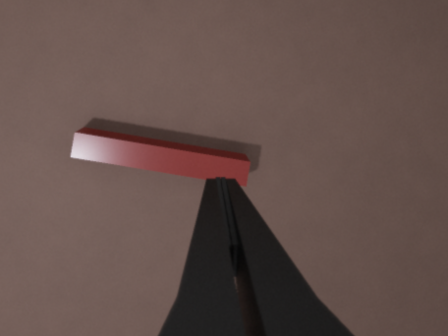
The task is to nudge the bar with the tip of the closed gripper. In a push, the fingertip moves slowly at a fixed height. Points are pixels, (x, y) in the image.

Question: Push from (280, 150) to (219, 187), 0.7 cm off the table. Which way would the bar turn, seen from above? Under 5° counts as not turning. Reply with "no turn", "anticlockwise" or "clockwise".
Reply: clockwise
